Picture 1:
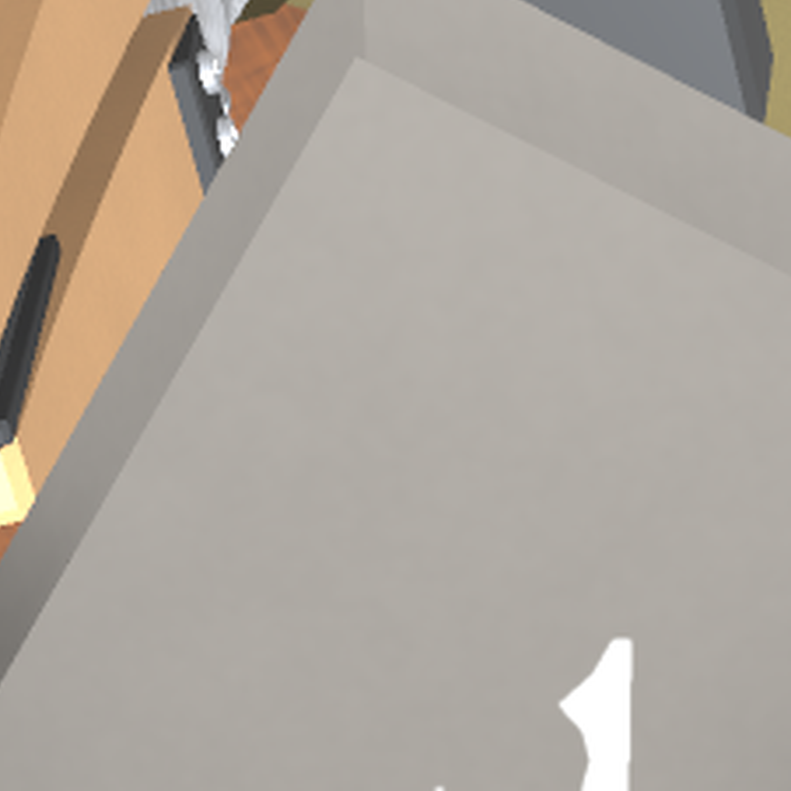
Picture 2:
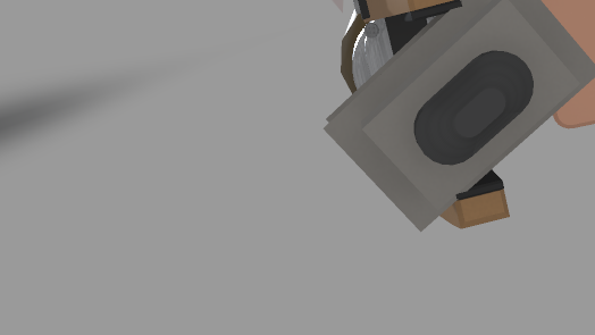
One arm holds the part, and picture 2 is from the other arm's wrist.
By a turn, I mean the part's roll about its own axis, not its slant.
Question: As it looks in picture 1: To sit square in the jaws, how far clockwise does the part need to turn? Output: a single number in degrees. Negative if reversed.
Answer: -28.6
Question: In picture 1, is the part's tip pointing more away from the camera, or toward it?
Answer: away
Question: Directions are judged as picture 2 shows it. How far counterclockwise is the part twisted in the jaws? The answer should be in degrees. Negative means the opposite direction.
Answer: 28.6
